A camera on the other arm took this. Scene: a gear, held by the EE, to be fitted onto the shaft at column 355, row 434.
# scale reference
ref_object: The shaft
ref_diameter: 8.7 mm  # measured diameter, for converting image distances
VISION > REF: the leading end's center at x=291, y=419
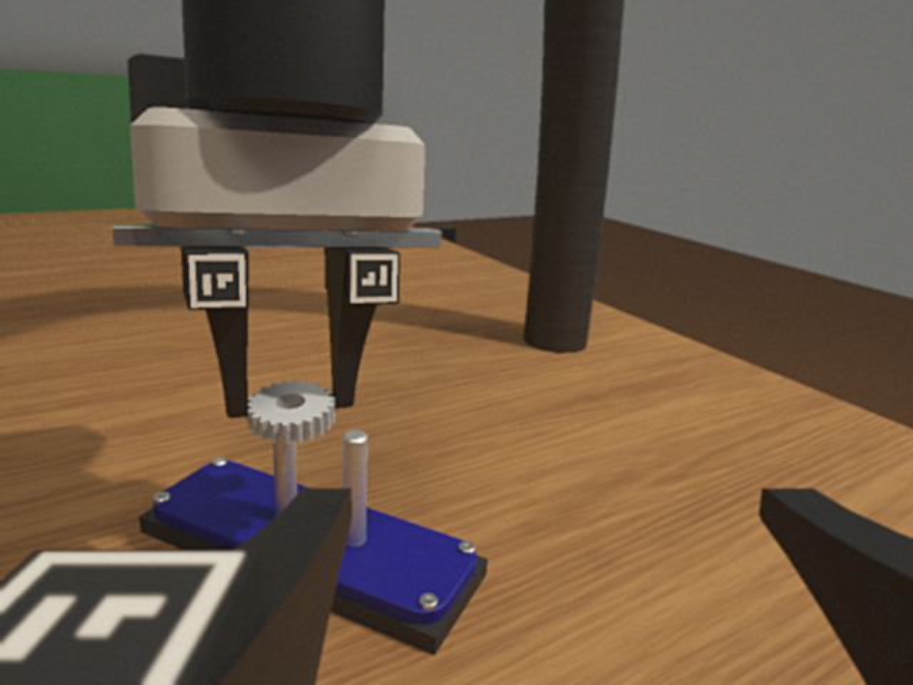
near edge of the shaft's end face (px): x=355, y=439
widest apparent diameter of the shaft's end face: 19 px
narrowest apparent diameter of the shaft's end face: 9 px
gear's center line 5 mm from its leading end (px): x=291, y=406
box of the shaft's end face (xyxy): [345, 430, 365, 439]
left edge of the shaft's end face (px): x=345, y=435
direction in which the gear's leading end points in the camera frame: [-0.06, 0.89, 0.45]
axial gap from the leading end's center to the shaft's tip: 10 mm
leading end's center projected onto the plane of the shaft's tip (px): x=292, y=444
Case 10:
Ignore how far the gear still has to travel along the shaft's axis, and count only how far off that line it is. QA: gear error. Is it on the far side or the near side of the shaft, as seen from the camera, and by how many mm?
Near side, 5 mm
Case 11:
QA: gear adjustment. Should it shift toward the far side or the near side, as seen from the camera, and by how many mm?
Far side, 5 mm
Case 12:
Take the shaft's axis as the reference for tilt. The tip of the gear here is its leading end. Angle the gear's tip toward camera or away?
toward
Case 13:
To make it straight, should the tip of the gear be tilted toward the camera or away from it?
The tip should be tilted 5.4° toward the camera.
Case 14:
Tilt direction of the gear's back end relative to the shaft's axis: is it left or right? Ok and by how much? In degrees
left, 1.3°
